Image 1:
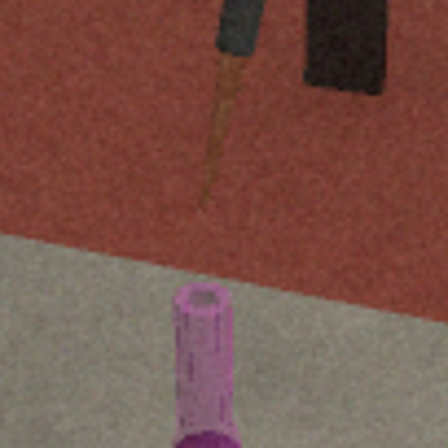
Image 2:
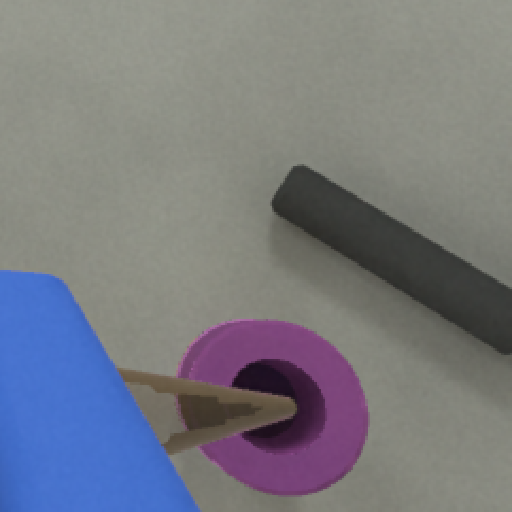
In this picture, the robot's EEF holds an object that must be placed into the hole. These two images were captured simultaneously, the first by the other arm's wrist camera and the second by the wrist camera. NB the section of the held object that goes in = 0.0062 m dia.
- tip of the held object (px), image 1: [201, 215]
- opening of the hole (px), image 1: [202, 297]
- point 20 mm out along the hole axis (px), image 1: [199, 224]
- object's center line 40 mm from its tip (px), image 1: [236, 38]
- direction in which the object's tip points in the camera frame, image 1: [-0.19, 0.95, 0.24]
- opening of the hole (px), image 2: [276, 406]
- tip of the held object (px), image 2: [287, 407]
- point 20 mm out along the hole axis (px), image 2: [290, 411]
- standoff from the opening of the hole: 0.0223 m
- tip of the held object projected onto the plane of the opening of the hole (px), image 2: [271, 402]
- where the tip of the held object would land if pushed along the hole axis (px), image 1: [204, 297]
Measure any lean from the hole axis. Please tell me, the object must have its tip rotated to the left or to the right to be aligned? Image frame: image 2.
To the left.
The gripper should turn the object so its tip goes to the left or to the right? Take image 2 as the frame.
So the tip goes to the left.
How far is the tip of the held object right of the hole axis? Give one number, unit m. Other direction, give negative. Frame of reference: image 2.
-0.0003
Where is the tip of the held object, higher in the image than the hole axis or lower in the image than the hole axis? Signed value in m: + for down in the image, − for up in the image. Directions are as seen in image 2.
-0.0003
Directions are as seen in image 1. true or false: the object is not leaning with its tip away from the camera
true
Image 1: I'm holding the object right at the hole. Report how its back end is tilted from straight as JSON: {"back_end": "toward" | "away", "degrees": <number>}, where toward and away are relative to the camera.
{"back_end": "away", "degrees": 16}
